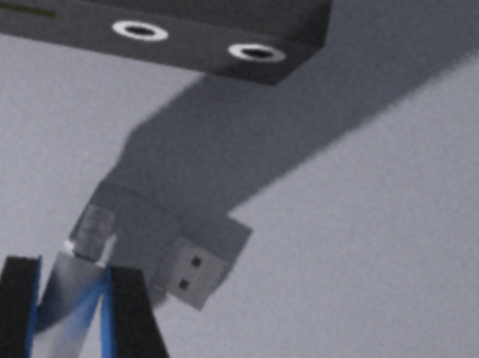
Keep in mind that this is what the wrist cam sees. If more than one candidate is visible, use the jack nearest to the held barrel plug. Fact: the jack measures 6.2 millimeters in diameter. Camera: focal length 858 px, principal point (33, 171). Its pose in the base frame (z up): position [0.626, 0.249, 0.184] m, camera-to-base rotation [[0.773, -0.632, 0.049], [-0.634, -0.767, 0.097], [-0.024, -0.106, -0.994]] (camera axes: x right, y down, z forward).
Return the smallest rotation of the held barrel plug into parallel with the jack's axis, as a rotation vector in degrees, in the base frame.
[0, 0, 9]
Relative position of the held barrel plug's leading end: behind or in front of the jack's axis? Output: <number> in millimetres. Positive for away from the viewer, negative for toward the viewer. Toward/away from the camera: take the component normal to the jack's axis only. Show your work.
Tip at (104, 205), jack at (140, 30)
Gap along the axis ≈ 34.0 mm
Pushed straight in, it lands at (137, 31)
Its miss has a component of 0.6 px away from the viewer
Scale that way ≈ 1.48 px/mm
Offset = 0.6 / 1.48 = 0.4 mm
Final answer: 0.4
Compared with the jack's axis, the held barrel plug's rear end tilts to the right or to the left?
left
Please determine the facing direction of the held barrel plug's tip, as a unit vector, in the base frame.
[0.86, 0.51, 0.00]
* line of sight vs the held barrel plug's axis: 85 deg
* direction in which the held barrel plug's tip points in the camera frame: [0.34, -0.93, 0.09]
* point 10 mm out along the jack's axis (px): (130, 81)
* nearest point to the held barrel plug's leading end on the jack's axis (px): (106, 205)
